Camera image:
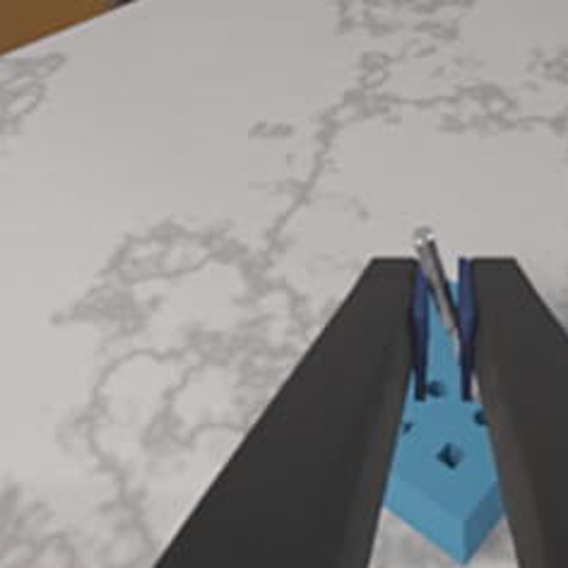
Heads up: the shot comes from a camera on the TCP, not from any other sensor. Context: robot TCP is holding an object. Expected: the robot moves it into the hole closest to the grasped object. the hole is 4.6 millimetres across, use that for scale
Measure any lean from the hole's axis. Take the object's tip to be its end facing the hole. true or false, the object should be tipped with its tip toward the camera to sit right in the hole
true
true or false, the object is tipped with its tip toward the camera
false
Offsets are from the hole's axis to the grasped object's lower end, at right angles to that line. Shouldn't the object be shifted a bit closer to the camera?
No
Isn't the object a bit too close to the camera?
Yes
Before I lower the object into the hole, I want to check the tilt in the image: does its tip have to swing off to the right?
No
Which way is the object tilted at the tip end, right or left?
Right
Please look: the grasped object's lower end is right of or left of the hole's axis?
Left
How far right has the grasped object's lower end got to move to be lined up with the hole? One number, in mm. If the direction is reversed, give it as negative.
1.3
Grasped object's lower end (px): (476, 399)
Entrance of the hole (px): (482, 417)
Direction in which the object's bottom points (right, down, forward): [0.18, 0.67, 0.72]
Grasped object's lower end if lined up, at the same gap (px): (482, 386)
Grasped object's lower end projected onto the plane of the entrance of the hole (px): (477, 430)
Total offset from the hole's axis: 3.7 mm
